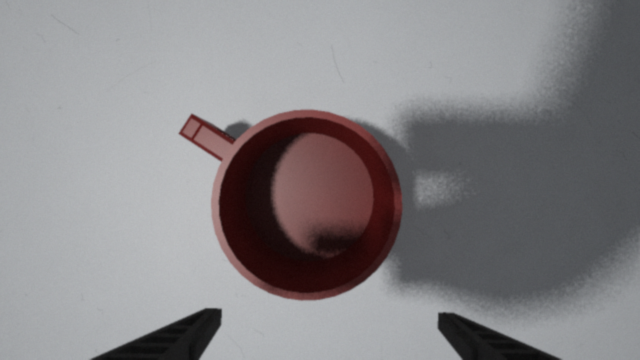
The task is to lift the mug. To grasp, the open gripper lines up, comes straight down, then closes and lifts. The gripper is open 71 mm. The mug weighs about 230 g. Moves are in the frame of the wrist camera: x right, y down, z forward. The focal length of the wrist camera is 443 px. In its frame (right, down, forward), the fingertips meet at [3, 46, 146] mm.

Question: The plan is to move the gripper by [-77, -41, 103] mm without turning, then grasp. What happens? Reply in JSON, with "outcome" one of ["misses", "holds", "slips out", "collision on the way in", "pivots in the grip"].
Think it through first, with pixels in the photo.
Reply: Open fingertips: [126, 186] and [252, 188]
Their height above the table: 34 mm
Way in: clear.
The fingers overlap it by 47 mm from their tips.
Width at the pads: 2 mm
Once gripped, the pads press on it head-on.
Weight: about 230 g
Center of mass: [300, 194], 37 mm horizontally from the middle of where it's gripped
The pads can hold that.
Answer: {"outcome": "holds"}

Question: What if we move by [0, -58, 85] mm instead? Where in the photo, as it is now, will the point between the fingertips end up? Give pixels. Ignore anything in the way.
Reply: [326, 156]
